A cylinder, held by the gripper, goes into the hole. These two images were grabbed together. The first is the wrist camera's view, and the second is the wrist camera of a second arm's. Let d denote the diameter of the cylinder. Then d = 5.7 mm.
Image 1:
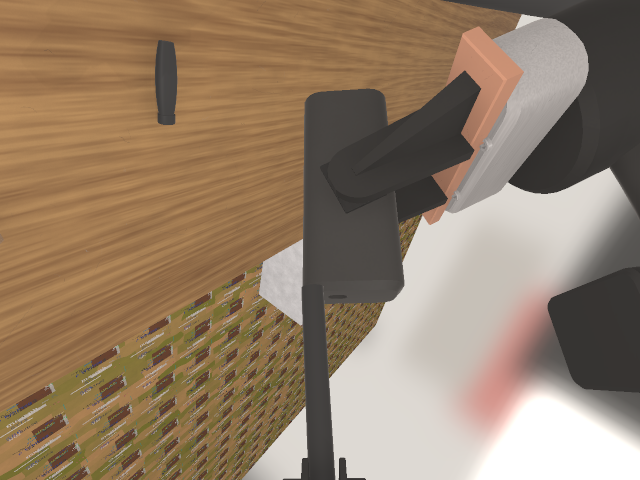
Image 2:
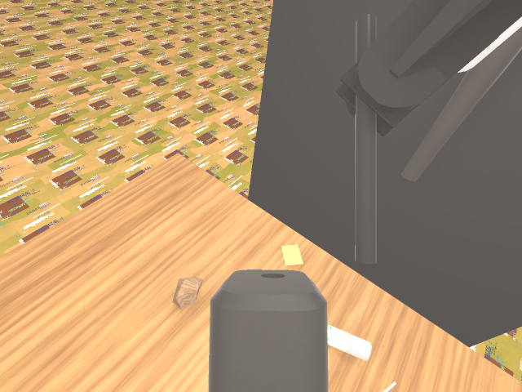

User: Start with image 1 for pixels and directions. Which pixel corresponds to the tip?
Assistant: (312, 287)
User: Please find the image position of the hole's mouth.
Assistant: (337, 297)
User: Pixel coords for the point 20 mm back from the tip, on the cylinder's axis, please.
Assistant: (316, 369)
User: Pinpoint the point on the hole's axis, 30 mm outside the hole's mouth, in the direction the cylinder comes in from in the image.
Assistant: (340, 396)
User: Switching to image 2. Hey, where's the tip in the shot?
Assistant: (365, 261)
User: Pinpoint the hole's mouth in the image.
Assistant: (272, 275)
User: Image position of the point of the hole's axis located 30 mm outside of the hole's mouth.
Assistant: (273, 163)
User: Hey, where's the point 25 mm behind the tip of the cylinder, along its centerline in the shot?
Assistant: (365, 173)
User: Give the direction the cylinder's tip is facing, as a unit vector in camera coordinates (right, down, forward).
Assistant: [-0.02, 1.00, -0.04]
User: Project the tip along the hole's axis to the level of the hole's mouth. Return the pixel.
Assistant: (365, 272)
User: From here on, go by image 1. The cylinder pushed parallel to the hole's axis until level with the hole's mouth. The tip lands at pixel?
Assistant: (312, 275)
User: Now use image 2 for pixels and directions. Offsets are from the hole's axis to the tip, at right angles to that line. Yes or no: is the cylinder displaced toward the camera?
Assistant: No
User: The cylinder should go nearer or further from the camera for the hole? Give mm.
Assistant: Nearer, 10.4 mm.
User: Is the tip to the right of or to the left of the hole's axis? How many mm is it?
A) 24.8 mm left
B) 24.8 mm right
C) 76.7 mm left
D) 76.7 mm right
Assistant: B
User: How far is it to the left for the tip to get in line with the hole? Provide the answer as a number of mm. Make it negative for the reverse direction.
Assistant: 24.8
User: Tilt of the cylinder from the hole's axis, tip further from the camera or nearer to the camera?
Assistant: further
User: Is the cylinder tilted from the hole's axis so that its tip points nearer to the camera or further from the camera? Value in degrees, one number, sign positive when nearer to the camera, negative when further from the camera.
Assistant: -2.6
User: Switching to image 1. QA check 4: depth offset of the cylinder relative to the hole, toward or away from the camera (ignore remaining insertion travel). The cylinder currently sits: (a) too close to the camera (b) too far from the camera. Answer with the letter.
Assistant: a
